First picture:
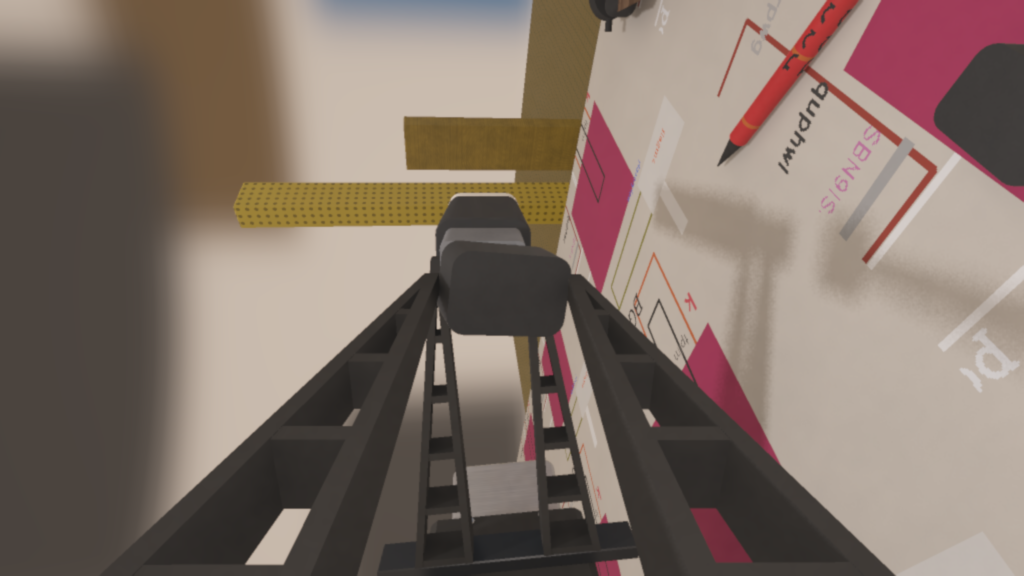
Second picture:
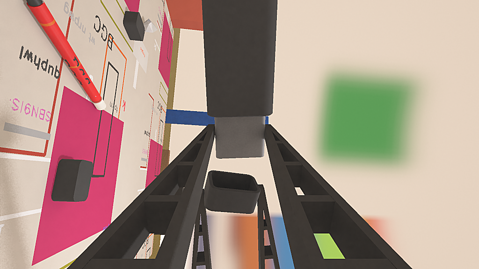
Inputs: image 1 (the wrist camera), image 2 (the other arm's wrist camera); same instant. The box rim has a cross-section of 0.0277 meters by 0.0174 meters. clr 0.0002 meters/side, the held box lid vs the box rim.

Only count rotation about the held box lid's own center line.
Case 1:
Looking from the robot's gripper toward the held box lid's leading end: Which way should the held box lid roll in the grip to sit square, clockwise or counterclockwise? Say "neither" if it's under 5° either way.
counterclockwise
